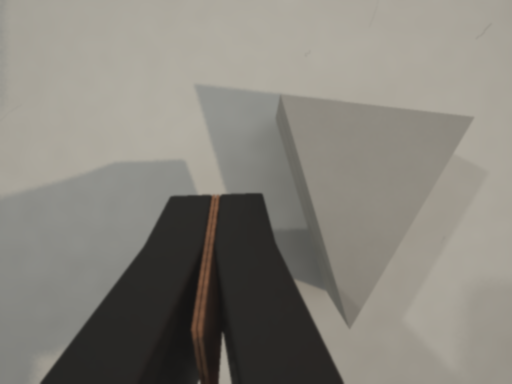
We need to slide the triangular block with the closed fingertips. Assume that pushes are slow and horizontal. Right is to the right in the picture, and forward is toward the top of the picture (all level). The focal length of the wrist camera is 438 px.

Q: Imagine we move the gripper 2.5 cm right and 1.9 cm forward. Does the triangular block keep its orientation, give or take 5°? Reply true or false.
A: false
